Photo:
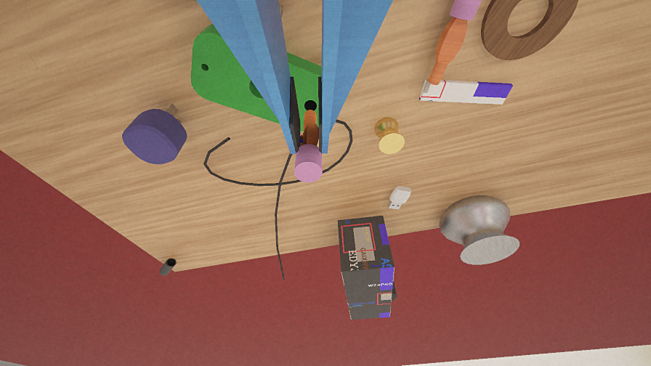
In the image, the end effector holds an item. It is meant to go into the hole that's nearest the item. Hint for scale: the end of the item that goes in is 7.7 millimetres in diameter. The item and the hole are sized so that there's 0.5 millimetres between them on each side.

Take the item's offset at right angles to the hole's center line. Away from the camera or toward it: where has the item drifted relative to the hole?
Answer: Toward it
